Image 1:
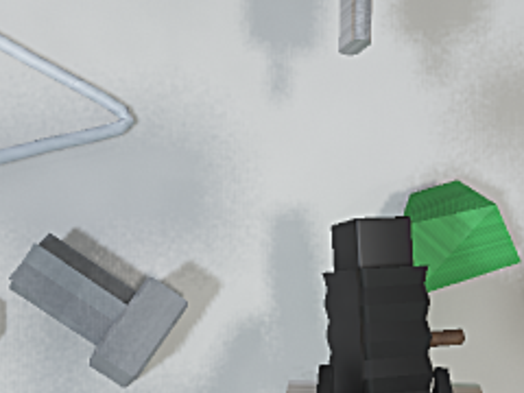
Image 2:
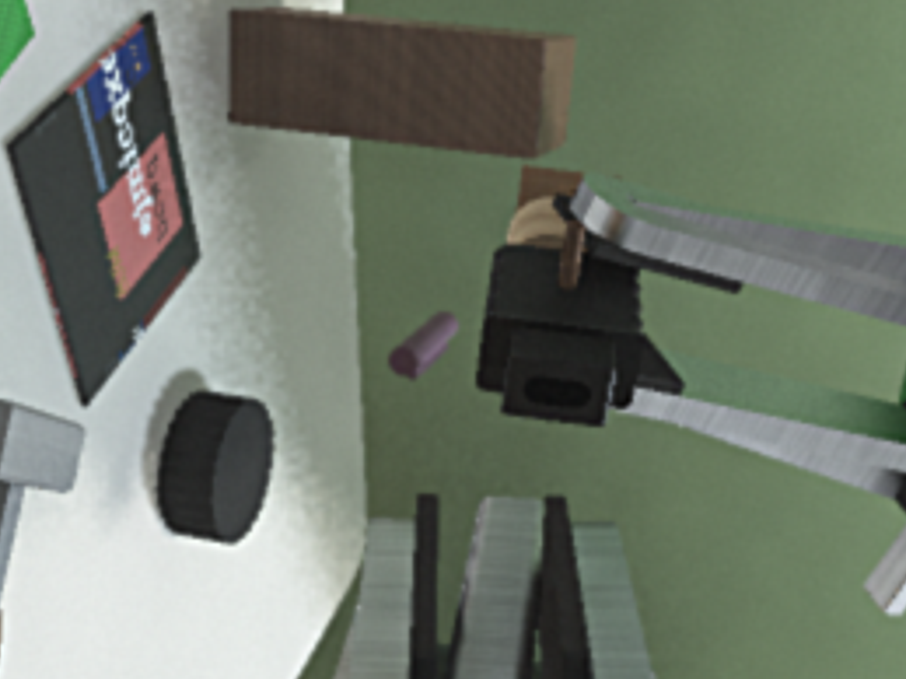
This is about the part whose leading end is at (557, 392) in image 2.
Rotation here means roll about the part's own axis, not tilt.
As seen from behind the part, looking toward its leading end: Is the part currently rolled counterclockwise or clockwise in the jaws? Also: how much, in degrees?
17.1° clockwise
